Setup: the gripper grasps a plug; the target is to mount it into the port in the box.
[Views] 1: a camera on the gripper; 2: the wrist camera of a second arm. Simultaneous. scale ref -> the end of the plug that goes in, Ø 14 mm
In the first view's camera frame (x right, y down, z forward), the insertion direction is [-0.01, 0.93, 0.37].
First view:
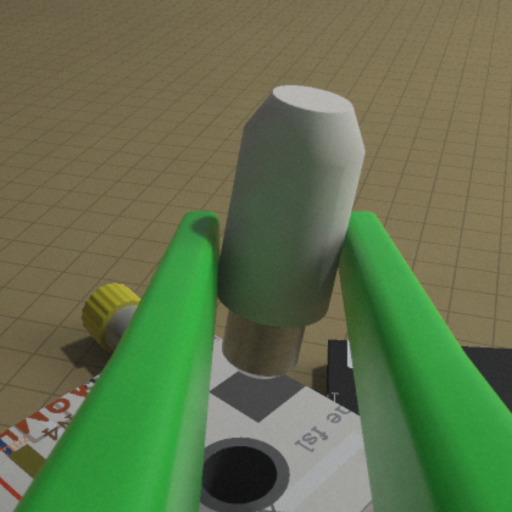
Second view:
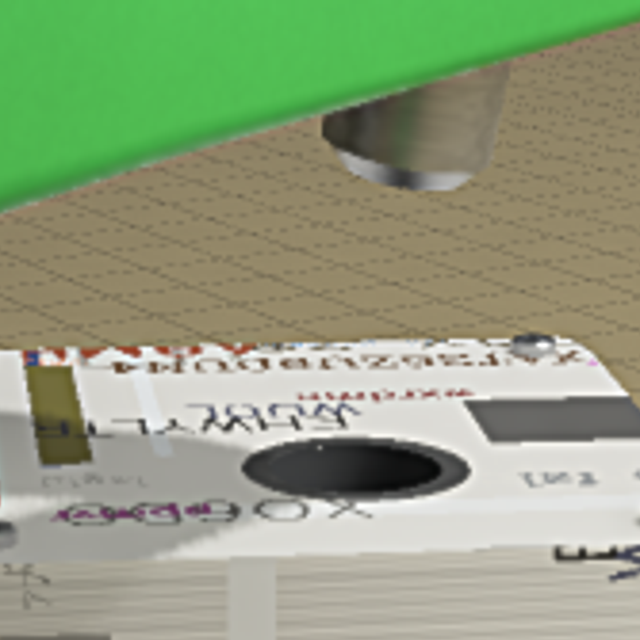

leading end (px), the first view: (257, 362)
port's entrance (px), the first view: (238, 473)
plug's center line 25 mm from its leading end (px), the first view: (283, 239)
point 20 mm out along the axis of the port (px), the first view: (237, 388)
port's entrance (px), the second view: (356, 468)
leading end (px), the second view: (400, 171)
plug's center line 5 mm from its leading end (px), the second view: (413, 111)
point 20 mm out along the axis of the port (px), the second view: (361, 234)
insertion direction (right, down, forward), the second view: [0.00, 0.91, 0.42]
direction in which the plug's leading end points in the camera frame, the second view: [-0.16, 0.86, 0.49]
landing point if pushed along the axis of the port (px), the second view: (392, 475)
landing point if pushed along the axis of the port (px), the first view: (257, 472)
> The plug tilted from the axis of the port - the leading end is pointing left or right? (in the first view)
left
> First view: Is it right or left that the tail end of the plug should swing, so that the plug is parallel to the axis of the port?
left
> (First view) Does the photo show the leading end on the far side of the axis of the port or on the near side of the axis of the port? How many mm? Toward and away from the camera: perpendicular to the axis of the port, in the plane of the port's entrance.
0.4 mm to the far side
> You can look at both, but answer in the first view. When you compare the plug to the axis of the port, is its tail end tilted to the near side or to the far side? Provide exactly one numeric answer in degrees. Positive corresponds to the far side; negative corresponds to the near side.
2
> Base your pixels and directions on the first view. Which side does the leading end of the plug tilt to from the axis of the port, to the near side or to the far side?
near side
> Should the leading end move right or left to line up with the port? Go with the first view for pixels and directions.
left
